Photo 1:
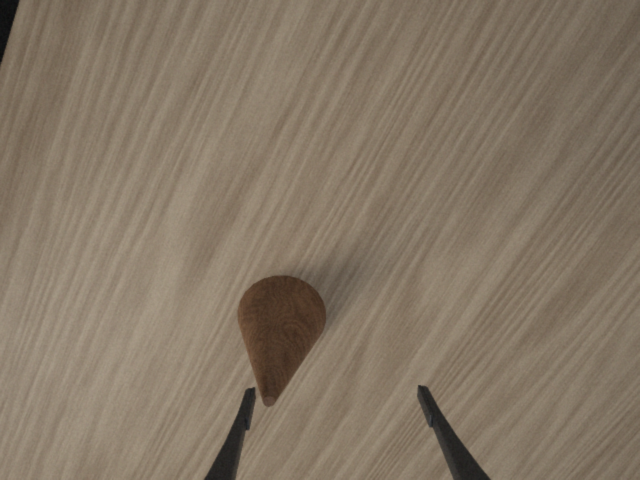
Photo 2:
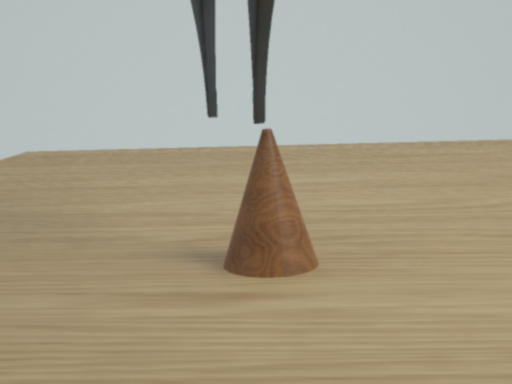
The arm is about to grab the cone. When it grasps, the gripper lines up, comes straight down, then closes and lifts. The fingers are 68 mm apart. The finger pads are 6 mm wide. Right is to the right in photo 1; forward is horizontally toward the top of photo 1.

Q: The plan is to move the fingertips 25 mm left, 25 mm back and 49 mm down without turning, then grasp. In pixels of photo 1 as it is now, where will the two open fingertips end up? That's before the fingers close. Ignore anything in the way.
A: (224, 373) and (347, 372)

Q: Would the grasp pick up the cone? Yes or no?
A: No

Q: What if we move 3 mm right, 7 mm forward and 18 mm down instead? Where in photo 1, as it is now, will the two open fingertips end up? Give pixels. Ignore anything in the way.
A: (267, 354) and (414, 352)

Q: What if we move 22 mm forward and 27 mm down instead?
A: (261, 314) and (405, 312)

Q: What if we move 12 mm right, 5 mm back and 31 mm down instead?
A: (288, 361) and (424, 359)
